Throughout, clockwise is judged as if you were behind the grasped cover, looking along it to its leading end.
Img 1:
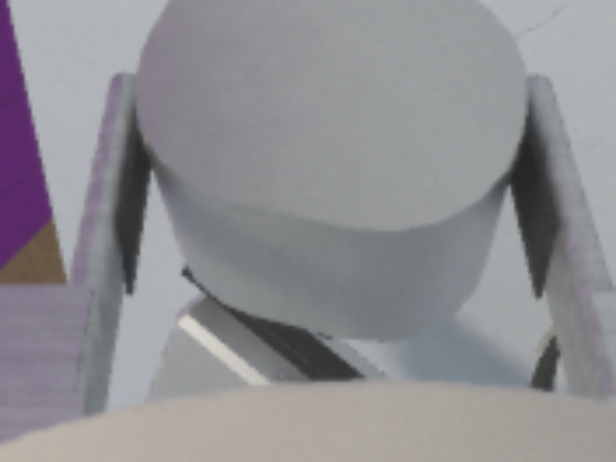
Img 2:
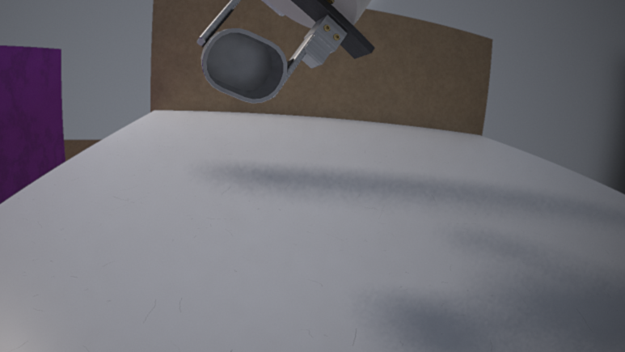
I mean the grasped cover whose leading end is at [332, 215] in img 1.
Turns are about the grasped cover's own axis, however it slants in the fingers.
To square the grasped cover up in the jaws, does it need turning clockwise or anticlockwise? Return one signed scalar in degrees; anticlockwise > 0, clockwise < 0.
15
